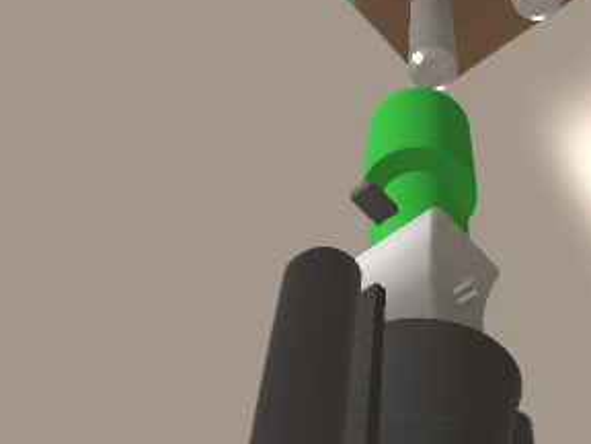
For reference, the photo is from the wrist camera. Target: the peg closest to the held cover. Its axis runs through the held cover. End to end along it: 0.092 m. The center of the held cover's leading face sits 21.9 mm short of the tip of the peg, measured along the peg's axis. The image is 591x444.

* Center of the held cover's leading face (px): x=419, y=132
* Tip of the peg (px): x=433, y=72
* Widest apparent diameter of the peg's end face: 35 px
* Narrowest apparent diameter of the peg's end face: 32 px
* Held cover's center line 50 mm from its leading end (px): x=418, y=299
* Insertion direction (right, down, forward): [0.00, -0.68, 0.73]
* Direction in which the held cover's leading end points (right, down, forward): [0.00, -0.68, 0.73]
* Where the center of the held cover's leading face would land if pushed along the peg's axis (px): x=419, y=86
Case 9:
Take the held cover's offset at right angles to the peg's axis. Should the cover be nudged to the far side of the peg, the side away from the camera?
No
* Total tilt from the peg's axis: 0°
